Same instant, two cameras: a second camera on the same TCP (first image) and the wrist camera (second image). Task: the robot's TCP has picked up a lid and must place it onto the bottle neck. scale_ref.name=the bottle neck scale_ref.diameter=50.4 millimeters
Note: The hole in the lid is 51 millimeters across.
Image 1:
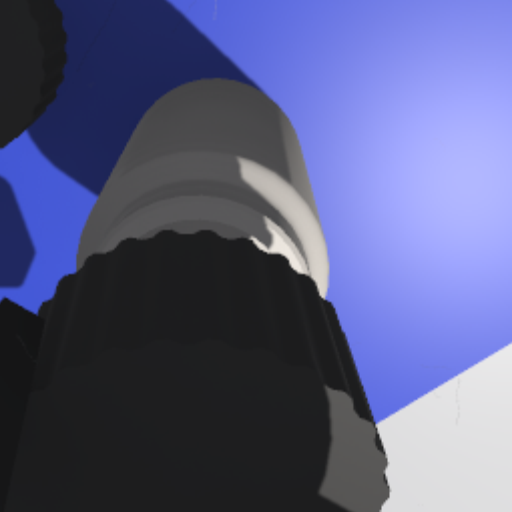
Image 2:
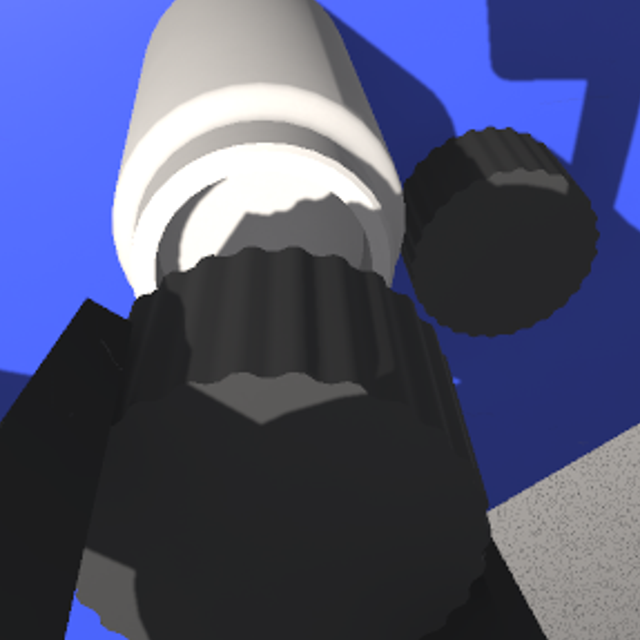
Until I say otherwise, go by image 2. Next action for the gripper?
Swing the lid's back end 4 degrees right and 4 degrees away from the camera, pivoting on its leading end. Shift the lid 3.7 mm towards the camera. Then slide it straight on.
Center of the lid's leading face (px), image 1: (186, 381)
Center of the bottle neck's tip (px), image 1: (197, 312)
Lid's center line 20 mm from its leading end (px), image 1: (187, 456)
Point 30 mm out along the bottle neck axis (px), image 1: (188, 384)
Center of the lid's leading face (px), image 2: (275, 409)
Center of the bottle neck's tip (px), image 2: (264, 276)
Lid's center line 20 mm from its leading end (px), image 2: (273, 493)
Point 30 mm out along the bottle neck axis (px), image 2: (272, 371)
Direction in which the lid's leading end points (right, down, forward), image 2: [0.00, -0.62, 0.78]
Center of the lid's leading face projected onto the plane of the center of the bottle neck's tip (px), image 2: (264, 293)
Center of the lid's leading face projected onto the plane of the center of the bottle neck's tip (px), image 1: (197, 296)
